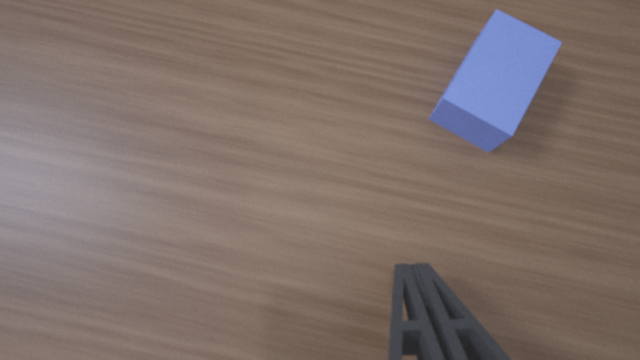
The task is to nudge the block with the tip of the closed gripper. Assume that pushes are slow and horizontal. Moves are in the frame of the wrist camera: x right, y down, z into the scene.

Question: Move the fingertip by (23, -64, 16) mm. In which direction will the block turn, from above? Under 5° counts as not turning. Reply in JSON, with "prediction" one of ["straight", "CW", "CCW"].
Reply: {"prediction": "CW"}

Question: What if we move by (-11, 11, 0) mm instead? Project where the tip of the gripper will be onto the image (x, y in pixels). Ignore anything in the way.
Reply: (374, 303)

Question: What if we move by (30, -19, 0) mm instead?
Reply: (509, 206)

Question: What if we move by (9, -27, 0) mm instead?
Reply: (441, 180)

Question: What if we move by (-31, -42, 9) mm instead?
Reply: (310, 132)
